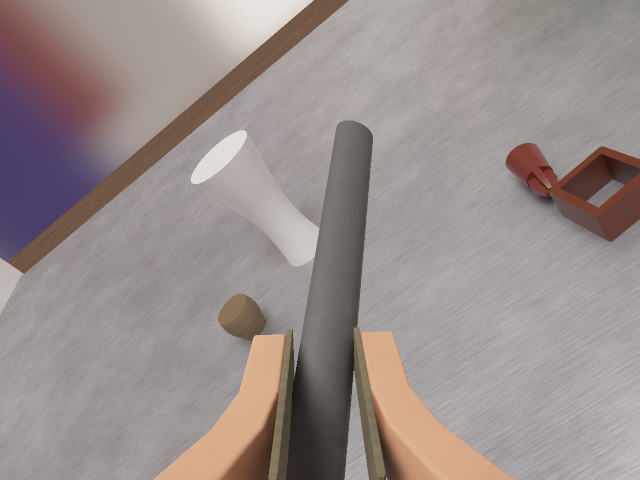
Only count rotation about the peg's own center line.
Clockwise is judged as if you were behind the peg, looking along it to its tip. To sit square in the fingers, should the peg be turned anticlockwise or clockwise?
anticlockwise
